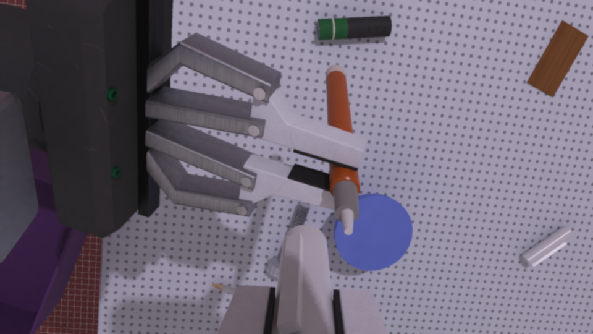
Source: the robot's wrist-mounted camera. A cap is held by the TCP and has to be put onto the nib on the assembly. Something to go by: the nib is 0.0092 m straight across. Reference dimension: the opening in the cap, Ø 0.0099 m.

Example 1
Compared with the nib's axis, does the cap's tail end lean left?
No
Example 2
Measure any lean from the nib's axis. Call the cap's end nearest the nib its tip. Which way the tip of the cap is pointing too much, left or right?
It points too much to the left.
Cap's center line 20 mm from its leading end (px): (304, 277)
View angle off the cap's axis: 25°
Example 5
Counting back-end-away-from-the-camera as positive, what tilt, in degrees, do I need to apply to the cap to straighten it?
19 degrees
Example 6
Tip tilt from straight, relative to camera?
19° away from the camera.
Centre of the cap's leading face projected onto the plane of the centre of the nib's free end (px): (305, 222)
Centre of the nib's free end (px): (348, 231)
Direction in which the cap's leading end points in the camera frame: [0.02, -0.26, 0.97]
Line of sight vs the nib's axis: 42°
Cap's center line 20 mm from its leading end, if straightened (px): (303, 297)
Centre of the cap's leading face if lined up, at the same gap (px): (350, 254)
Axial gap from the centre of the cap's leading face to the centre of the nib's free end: 10.5 mm
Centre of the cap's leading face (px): (304, 245)
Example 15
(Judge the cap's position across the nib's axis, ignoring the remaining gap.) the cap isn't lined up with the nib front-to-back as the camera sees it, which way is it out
forward, toward the camera
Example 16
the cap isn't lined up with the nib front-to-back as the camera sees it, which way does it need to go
back, away from the camera
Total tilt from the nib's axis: 19°
